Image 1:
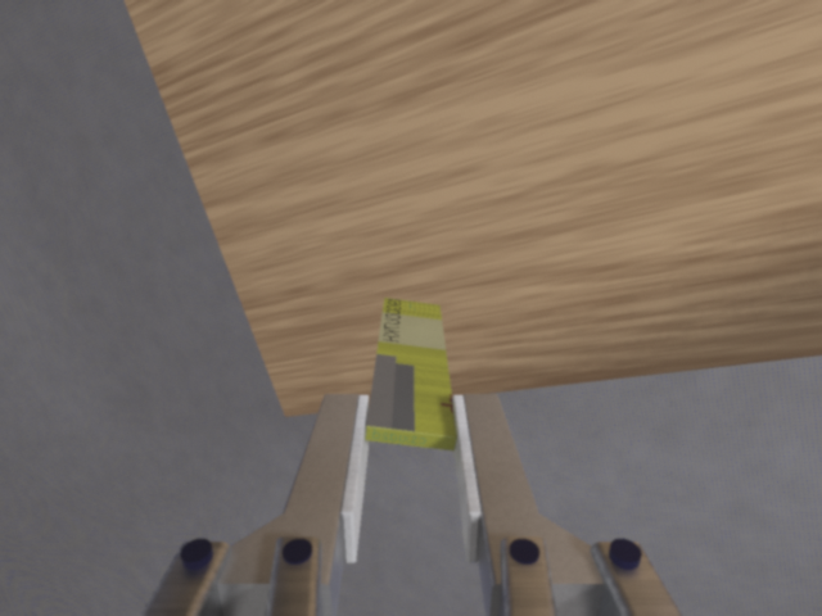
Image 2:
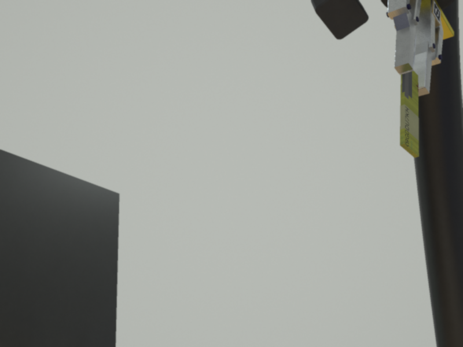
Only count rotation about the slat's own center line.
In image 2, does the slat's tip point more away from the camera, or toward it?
Toward
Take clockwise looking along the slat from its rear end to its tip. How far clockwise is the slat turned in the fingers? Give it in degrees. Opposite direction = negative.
8.0
